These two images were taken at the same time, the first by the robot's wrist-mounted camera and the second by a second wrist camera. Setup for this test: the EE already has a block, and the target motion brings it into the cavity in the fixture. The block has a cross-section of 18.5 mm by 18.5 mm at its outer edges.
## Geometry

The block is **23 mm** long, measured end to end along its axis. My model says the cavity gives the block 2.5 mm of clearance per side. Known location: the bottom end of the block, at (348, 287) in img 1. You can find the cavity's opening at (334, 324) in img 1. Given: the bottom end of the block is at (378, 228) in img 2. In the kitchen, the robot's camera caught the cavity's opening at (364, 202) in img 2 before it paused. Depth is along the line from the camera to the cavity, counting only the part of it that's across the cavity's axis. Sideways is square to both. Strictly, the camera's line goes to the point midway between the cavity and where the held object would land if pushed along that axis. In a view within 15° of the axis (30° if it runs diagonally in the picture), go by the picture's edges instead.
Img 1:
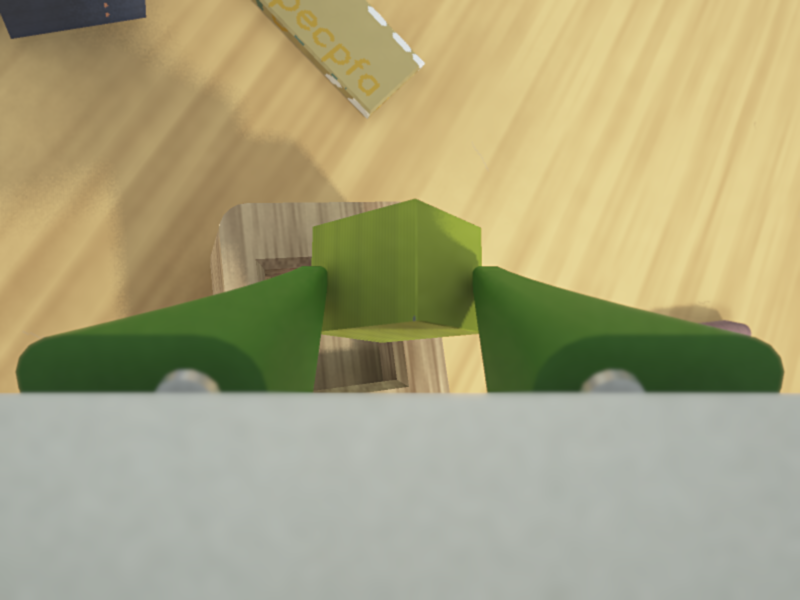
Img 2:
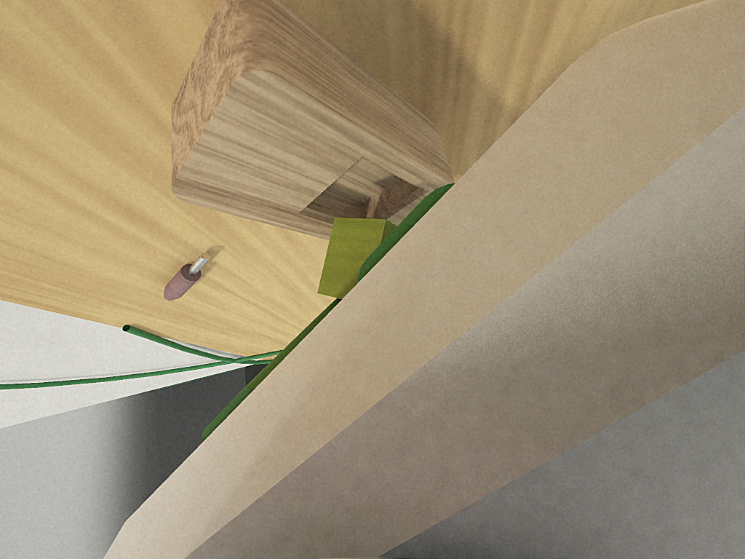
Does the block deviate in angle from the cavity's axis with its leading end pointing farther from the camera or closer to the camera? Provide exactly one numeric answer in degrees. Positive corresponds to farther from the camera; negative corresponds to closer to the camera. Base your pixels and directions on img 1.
-25
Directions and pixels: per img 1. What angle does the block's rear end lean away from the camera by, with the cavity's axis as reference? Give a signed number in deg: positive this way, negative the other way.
25
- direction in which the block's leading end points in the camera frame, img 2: [0.22, -0.97, 0.04]
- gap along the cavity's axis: 6.0 mm
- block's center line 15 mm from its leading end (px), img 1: (413, 276)
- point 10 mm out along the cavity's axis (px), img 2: (370, 232)
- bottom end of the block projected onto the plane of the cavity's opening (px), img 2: (374, 210)
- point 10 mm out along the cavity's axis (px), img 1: (349, 317)
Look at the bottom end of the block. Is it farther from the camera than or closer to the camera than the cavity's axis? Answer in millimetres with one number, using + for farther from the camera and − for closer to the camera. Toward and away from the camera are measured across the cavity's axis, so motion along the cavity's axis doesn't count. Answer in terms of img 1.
4.0
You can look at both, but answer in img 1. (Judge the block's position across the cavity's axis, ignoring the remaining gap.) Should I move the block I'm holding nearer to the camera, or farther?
I should move it nearer.
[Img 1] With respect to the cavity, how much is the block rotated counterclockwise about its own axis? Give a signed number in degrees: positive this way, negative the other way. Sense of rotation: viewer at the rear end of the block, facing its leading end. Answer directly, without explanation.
-8
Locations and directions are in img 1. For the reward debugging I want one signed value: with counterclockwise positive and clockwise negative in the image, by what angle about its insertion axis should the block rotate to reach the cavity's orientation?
8°
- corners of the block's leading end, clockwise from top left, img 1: (312, 226), (382, 248), (381, 342), (308, 333)
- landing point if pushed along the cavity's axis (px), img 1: (339, 293)
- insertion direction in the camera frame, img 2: [-0.20, -0.92, 0.33]
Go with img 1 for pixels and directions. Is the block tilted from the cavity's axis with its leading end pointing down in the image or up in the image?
up
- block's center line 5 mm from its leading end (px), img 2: (374, 244)
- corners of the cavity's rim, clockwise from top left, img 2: (306, 212), (362, 163), (420, 192), (364, 230)
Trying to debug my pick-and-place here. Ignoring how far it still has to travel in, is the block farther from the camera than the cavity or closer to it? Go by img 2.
Farther
